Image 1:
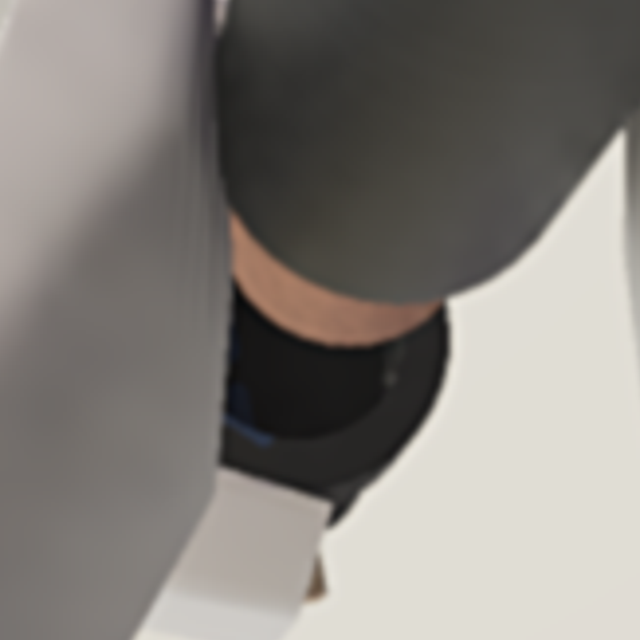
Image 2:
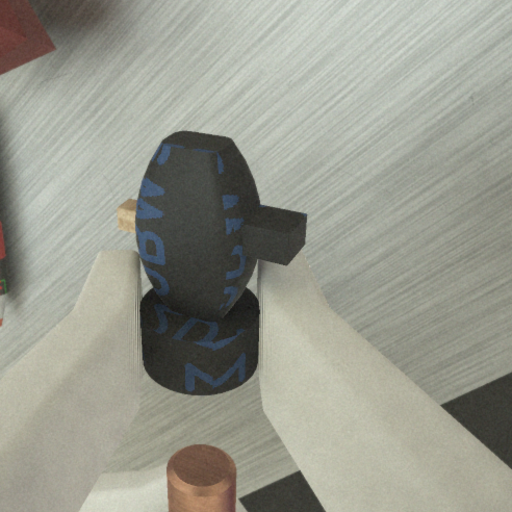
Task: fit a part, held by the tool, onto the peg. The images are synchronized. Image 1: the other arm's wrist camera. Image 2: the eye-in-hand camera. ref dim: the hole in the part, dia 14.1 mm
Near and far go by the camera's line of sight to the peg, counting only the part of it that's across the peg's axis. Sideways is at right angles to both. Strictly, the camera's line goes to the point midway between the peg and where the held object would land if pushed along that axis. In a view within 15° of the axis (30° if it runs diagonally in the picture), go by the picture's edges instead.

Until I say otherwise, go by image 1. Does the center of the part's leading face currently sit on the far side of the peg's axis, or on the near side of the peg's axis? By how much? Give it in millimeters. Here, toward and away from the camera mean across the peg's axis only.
0.0 mm
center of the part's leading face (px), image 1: (294, 328)
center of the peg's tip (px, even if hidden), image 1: (342, 225)
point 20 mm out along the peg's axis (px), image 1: (304, 307)
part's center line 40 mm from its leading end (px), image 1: (241, 441)
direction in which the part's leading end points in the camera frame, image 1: [0.06, -0.37, -0.93]
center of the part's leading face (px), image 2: (199, 358)
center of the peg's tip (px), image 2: (201, 464)
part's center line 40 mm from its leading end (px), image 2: (196, 146)
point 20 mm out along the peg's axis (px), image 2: (200, 385)
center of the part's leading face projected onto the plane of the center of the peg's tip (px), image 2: (201, 464)
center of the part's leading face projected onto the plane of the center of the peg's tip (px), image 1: (342, 225)
